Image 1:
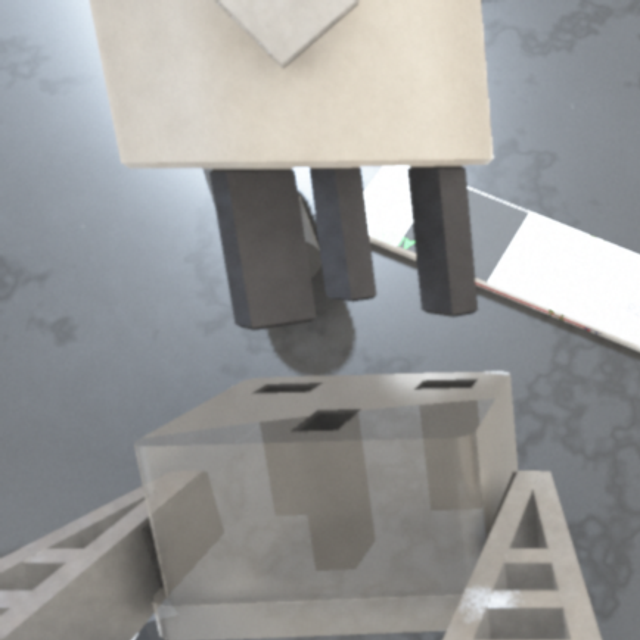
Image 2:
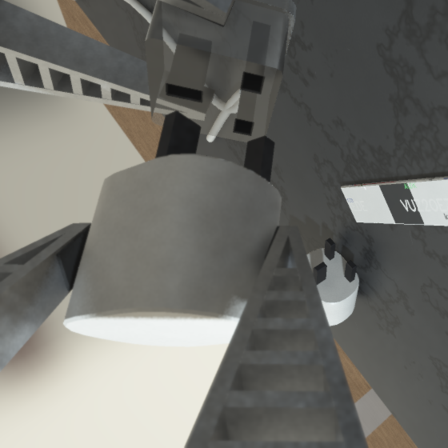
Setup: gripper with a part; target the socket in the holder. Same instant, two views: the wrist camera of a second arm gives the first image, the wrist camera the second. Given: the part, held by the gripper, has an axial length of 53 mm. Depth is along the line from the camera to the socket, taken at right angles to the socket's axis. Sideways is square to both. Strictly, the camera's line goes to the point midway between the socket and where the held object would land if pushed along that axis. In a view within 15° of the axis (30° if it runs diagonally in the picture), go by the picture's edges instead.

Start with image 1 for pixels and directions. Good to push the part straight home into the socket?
Not yet. Roll the part 41° counterclockwise, as seen from its back end. Then guide it straight in.
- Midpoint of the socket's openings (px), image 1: (346, 403)
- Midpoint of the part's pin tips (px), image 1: (333, 316)
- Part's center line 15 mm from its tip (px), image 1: (317, 193)
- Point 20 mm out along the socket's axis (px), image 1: (325, 248)
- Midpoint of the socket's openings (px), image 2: (212, 99)
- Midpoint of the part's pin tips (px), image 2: (206, 133)
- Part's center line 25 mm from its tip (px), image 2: (190, 218)
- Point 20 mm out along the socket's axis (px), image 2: (201, 160)
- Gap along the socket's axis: 12 mm
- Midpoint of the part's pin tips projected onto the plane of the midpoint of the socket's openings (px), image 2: (212, 99)
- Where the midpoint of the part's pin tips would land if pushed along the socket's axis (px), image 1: (346, 403)
